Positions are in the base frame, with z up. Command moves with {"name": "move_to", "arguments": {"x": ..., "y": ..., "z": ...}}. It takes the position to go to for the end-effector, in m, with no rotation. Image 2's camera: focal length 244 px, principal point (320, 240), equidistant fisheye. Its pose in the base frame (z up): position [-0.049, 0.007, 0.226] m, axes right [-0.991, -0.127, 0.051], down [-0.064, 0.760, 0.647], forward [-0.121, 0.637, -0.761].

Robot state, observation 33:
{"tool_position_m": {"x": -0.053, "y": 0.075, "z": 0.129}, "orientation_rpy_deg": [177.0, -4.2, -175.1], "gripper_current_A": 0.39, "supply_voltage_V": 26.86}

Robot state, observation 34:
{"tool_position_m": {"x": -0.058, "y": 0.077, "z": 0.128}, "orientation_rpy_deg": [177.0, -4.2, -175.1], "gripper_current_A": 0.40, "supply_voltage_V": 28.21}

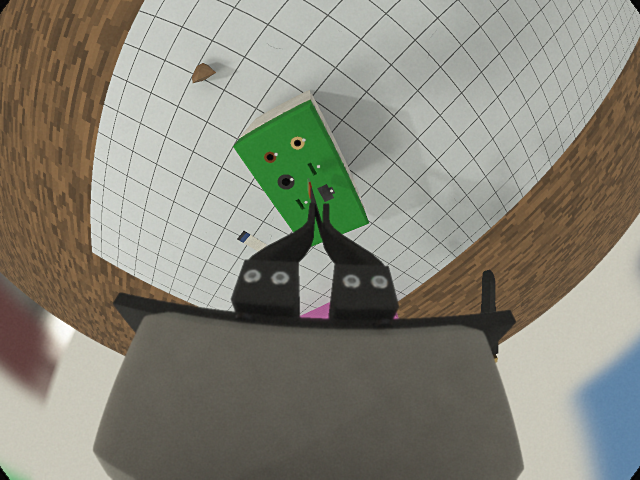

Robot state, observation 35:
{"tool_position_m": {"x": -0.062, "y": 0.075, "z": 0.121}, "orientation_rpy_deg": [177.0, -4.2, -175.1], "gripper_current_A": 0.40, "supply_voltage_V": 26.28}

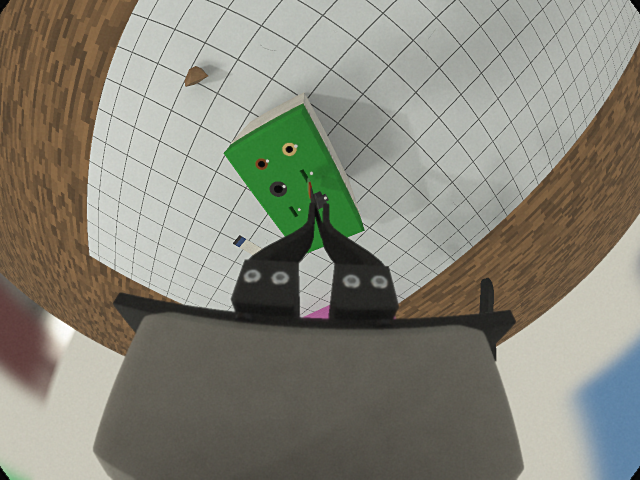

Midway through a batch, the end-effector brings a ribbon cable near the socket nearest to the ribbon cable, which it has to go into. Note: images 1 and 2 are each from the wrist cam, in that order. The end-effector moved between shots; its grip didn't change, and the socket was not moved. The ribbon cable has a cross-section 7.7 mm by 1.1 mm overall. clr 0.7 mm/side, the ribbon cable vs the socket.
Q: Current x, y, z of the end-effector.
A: {"x": -0.062, "y": 0.075, "z": 0.121}
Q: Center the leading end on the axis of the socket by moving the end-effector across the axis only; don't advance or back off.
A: {"name": "move_to", "arguments": {"x": -0.060, "y": 0.074, "z": 0.121}}
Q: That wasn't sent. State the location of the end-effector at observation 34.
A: {"x": -0.058, "y": 0.077, "z": 0.128}
